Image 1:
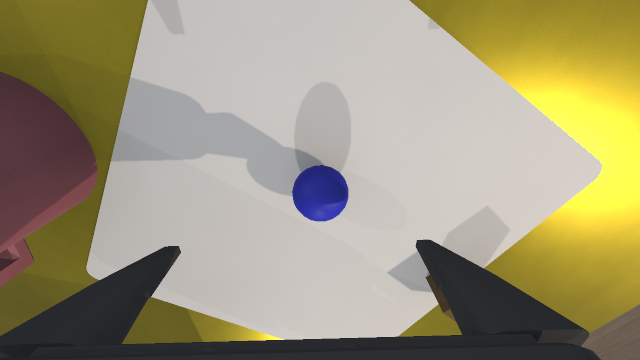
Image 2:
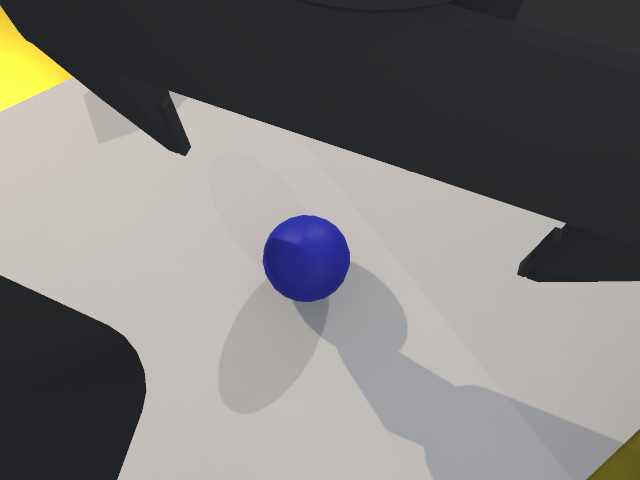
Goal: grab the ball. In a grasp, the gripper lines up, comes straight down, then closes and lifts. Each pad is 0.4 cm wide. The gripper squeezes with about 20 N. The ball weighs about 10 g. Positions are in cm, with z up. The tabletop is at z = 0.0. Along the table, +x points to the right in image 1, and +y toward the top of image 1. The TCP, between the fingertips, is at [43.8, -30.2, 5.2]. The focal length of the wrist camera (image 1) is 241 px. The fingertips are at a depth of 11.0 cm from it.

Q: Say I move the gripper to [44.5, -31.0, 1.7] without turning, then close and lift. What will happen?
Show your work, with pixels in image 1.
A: Open fingertips: [225, 216] and [404, 212]
Their height above the table: 1.7 cm
Way in: clear.
The fingers overlap it by 0.9 cm from their tips.
They only catch its edge, so the first finger pushes it aside.
Answer: A finger catches its edge, and pushes it aside.

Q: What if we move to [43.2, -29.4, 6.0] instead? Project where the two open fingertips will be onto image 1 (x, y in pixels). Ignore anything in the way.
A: [151, 249] and [413, 242]

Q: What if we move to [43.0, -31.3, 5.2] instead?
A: [169, 266] and [394, 260]

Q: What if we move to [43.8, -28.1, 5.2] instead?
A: [167, 210] and [424, 204]

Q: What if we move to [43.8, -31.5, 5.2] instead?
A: [187, 269] and [410, 263]
